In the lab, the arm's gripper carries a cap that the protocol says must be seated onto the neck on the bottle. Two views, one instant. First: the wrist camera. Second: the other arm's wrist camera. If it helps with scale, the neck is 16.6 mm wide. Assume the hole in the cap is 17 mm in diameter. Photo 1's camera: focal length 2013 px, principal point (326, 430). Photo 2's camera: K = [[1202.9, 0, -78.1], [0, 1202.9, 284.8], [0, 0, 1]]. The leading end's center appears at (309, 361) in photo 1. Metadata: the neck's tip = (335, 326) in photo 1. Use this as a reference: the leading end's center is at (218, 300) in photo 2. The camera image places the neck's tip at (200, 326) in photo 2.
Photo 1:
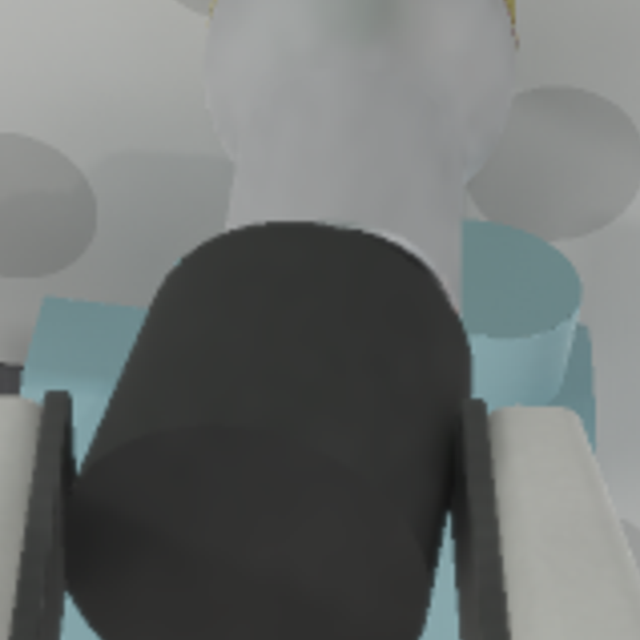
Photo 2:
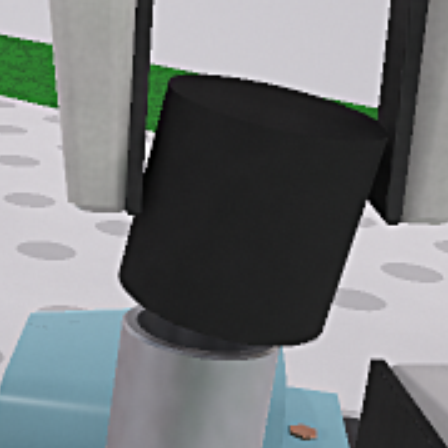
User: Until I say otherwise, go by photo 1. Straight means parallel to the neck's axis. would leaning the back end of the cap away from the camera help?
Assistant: yes
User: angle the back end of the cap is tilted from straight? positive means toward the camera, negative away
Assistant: +2°
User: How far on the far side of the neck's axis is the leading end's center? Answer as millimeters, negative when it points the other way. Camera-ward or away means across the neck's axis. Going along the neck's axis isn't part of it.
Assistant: 0.9
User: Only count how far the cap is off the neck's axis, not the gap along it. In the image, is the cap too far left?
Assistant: Yes
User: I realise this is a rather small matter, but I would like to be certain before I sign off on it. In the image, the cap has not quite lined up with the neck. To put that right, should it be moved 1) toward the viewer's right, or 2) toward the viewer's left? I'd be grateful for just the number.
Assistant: 1
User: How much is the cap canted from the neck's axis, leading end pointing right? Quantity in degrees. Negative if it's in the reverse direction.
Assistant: 7
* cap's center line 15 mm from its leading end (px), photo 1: (263, 506)
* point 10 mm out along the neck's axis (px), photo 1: (326, 423)
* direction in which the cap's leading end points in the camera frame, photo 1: [0.17, -0.60, 0.78]
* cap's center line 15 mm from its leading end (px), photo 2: (258, 166)
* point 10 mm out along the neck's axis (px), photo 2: (214, 236)
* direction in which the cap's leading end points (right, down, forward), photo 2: [-0.17, 0.91, 0.39]
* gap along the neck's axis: 2.9 mm
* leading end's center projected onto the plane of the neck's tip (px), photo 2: (214, 325)
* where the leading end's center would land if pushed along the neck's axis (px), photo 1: (311, 334)
